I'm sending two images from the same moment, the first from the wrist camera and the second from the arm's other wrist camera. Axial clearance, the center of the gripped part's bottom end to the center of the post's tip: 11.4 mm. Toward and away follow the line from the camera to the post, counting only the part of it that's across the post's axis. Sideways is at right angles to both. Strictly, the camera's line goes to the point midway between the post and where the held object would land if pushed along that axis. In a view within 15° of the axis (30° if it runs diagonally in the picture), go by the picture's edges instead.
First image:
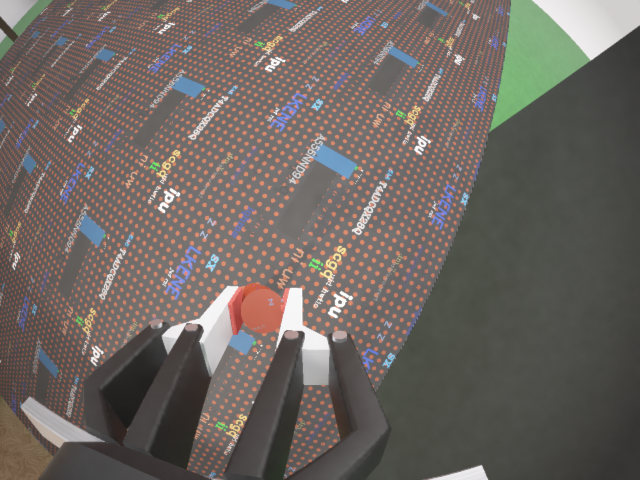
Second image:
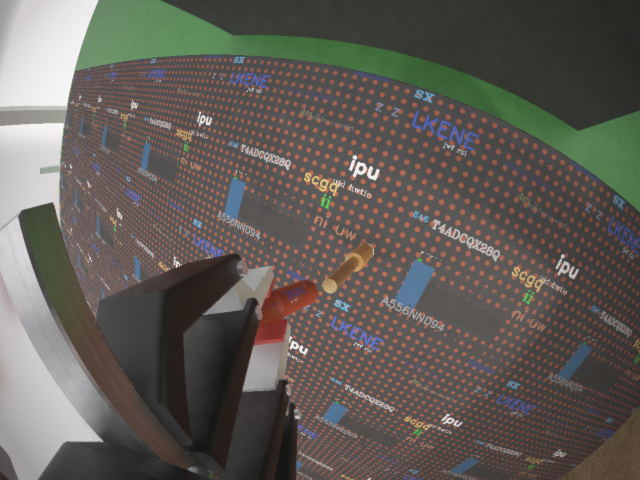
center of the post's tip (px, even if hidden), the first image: (255, 308)
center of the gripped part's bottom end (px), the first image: (253, 295)
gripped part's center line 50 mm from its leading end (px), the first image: (260, 307)
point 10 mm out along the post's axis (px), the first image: (253, 310)
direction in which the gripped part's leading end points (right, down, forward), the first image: [-0.30, 0.10, 0.95]
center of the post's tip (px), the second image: (329, 286)
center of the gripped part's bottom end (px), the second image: (306, 292)
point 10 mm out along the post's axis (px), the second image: (323, 292)
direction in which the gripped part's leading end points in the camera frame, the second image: [0.41, -0.02, 0.91]
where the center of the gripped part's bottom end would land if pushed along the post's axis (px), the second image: (314, 285)
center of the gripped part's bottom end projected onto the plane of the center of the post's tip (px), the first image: (255, 293)
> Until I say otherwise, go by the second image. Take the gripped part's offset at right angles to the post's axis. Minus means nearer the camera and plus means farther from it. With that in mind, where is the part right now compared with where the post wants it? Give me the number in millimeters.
+8 mm
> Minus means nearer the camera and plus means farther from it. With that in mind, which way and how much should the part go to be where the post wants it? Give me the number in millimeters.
-8 mm
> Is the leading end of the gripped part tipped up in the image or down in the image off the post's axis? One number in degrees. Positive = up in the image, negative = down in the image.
-8
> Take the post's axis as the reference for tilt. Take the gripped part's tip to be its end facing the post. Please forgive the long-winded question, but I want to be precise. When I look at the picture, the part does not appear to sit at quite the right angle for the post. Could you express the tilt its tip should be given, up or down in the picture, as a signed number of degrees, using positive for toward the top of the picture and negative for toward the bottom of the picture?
+8°
